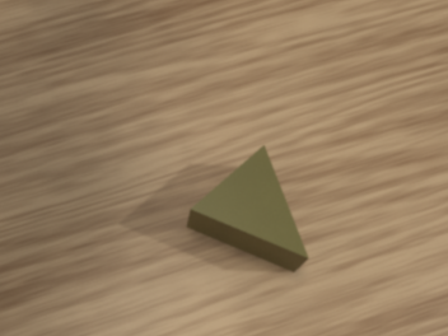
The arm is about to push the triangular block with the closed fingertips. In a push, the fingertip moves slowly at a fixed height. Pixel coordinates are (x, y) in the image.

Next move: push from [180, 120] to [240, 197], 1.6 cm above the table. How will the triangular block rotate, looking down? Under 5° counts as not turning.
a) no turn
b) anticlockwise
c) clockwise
a
